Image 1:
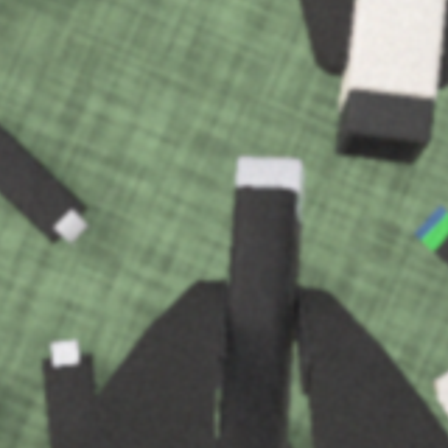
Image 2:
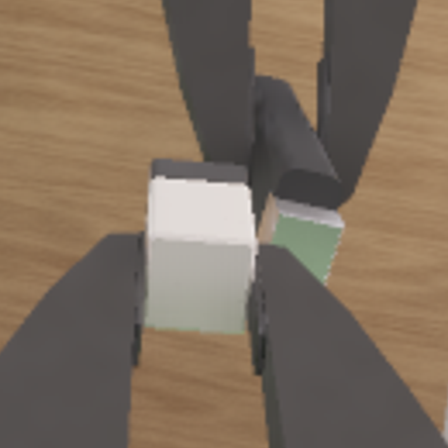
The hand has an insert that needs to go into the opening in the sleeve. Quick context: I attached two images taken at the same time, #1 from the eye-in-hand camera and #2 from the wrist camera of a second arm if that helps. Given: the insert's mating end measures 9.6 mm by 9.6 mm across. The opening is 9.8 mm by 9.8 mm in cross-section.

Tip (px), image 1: (272, 165)
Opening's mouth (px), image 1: (381, 149)
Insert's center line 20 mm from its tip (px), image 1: (263, 291)
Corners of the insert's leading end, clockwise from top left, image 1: (240, 157), (299, 159), (303, 173), (246, 170)
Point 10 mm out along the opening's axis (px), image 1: (374, 212)
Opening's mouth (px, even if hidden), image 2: (194, 204)
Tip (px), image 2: (301, 250)
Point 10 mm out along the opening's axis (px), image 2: (193, 175)
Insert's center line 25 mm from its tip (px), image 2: (277, 187)
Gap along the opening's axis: 2.7 mm
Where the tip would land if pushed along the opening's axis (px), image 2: (303, 259)
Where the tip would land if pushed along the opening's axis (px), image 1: (274, 148)

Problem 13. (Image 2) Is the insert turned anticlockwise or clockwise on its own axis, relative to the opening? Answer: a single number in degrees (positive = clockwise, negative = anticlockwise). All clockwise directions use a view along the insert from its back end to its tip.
-10

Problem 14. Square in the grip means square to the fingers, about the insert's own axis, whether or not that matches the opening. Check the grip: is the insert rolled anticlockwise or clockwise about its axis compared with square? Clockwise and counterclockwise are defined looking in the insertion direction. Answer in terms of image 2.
Anticlockwise

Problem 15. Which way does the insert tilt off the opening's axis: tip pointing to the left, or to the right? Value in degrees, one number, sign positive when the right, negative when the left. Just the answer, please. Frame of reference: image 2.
4

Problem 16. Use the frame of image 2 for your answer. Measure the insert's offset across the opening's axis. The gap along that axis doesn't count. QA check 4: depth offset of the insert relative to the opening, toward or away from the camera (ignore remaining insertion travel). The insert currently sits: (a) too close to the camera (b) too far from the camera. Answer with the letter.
b

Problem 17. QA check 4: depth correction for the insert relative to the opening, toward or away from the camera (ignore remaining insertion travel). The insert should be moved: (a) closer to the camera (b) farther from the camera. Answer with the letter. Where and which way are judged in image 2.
a

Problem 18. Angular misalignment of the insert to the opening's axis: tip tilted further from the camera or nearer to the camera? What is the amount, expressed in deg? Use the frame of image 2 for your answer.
2 degrees nearer

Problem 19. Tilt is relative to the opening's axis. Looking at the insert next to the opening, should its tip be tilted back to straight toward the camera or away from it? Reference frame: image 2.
Its tip should be tilted back away from the camera.

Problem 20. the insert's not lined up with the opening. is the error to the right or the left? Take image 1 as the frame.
to the left

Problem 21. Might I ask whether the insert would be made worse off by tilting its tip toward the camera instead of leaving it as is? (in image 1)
Yes

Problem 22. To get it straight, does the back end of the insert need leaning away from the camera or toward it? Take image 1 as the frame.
Toward the camera
